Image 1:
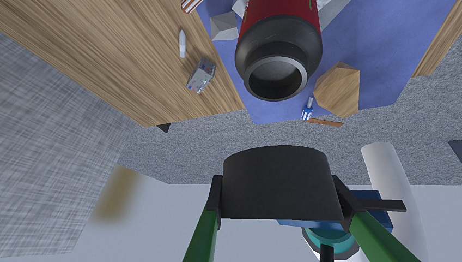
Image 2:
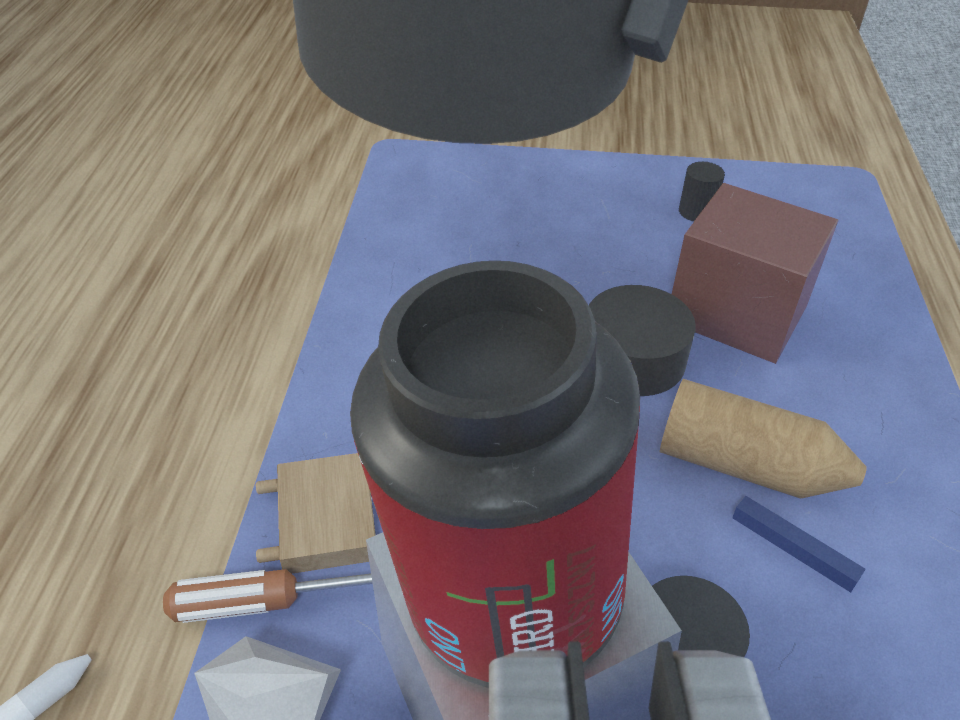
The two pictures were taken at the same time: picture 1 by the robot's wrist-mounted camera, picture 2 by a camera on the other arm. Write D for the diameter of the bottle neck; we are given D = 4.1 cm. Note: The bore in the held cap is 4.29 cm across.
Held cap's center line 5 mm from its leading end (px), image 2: (468, 9)
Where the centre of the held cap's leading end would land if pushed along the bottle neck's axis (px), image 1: (275, 79)
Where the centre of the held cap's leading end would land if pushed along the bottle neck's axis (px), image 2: (495, 320)
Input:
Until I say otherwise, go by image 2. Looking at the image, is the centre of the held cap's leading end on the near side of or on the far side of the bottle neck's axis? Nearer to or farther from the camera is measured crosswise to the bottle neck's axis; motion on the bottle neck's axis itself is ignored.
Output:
Far side
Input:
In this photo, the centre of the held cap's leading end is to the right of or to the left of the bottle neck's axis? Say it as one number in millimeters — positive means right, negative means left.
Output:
+2.0
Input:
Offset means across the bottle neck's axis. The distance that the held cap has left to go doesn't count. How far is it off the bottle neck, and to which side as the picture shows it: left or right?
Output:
2.0 mm to the right
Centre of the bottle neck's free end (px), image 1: (274, 82)
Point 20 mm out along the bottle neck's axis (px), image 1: (272, 107)
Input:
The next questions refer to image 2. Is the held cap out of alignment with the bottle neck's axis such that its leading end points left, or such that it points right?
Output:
Left
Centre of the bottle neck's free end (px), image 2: (486, 330)
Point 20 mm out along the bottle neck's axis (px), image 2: (476, 248)
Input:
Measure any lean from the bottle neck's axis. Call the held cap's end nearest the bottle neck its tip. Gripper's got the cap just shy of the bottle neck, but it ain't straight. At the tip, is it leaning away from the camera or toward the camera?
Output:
Away
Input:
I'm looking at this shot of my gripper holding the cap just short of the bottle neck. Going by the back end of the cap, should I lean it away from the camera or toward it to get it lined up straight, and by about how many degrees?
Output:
Away from the camera, 4°
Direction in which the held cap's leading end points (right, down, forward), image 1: [0.01, -0.88, 0.47]
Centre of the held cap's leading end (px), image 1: (271, 164)
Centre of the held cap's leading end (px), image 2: (467, 42)
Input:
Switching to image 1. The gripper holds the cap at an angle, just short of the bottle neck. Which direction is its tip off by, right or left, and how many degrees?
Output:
Left, 9 degrees
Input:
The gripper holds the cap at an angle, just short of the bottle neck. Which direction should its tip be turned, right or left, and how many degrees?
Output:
Right, 9 degrees
